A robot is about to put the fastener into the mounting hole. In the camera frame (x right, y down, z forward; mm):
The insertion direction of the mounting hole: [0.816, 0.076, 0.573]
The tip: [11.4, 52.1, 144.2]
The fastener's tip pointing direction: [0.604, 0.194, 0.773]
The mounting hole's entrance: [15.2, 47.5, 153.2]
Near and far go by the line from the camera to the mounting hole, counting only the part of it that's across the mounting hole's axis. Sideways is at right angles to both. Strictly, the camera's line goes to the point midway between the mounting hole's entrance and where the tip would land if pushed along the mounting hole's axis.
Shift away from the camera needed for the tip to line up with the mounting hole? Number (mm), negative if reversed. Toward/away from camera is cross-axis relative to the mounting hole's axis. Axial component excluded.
3.0
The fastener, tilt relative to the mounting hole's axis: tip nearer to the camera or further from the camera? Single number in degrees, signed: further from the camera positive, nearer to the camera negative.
18
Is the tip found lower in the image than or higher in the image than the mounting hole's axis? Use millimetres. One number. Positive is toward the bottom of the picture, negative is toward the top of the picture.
6.7
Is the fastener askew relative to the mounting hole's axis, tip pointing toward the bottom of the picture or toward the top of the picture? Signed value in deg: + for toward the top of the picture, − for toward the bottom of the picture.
-1
